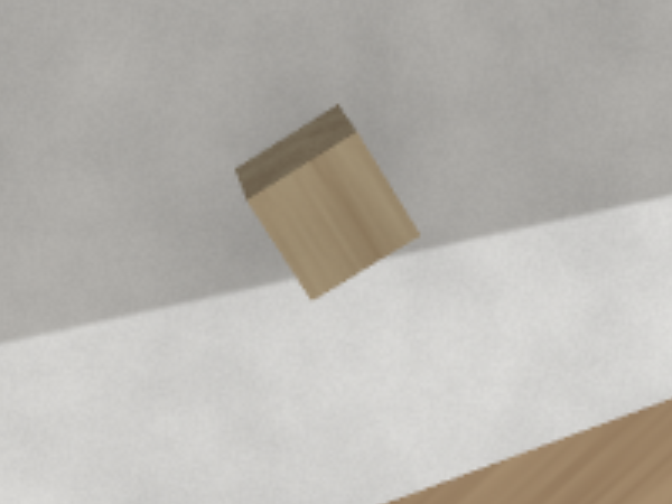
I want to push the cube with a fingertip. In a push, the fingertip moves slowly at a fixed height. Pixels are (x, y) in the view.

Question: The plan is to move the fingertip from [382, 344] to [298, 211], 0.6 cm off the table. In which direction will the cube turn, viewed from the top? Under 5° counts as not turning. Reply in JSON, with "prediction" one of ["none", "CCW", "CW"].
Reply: {"prediction": "CW"}
